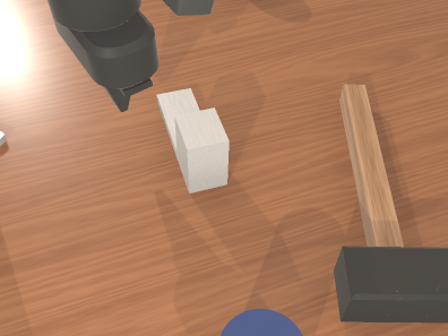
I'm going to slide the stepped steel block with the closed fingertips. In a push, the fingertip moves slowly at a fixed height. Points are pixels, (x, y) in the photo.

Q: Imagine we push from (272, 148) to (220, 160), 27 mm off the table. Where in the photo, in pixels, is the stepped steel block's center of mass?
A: (196, 143)

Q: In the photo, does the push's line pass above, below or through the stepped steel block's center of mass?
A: Below it

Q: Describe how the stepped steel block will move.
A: It slides, and turns clockwise by about 15° (seen from above).
